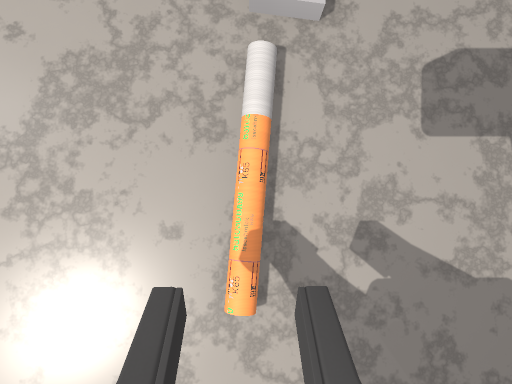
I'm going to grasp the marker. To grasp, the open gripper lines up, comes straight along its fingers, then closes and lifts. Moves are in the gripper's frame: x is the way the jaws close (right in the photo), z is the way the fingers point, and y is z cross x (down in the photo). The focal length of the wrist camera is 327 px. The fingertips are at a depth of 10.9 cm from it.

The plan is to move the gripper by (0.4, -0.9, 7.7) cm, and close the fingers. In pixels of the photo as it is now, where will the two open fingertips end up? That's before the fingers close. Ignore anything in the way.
(215, 164) and (286, 165)

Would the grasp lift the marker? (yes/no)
yes

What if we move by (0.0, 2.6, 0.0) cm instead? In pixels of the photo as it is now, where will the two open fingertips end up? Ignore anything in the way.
(191, 345) and (289, 344)

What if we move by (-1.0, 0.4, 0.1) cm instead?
(157, 307) and (266, 306)

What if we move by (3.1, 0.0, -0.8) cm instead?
(279, 321) and (395, 320)
